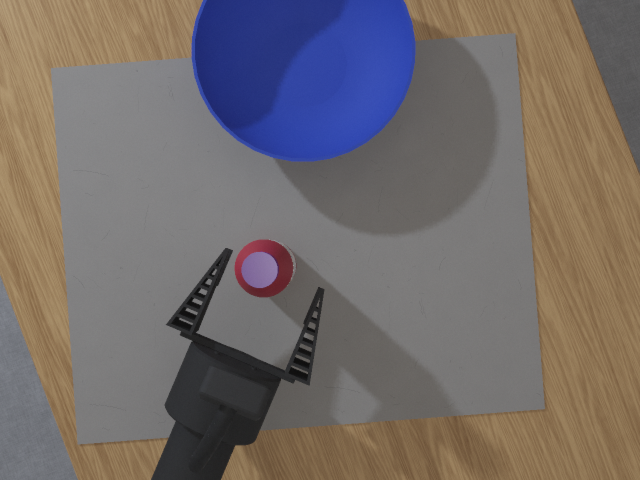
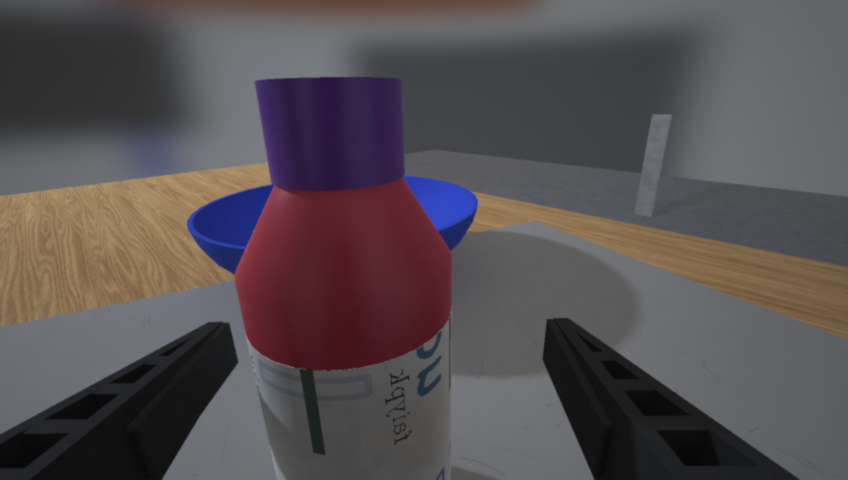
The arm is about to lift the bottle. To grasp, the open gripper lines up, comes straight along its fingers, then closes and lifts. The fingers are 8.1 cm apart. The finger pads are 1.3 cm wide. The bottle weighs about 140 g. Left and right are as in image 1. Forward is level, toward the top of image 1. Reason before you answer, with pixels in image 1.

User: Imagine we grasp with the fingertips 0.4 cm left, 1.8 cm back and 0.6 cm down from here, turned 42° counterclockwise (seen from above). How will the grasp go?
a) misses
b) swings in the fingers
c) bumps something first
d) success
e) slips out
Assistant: Open fingertips: (227, 304) and (315, 274)
Their height above the table: 5.8 cm
Way in: clear.
The fingers overlap it by 0.5 cm from their tips.
They meet a corner or a slope.
That's too steep for friction to hold.
Answer: e
